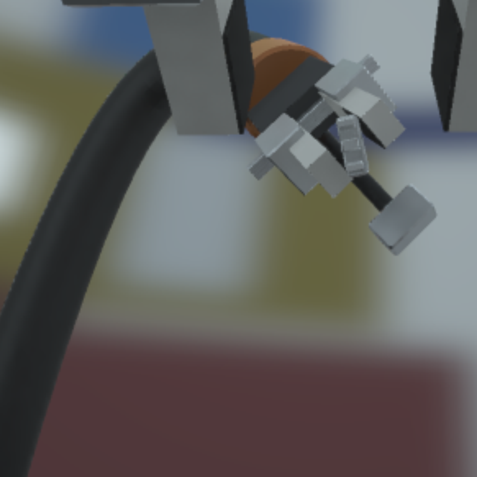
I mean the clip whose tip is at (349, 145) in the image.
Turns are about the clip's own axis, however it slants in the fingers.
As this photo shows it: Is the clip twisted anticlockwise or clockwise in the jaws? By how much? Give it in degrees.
Clockwise, 32°
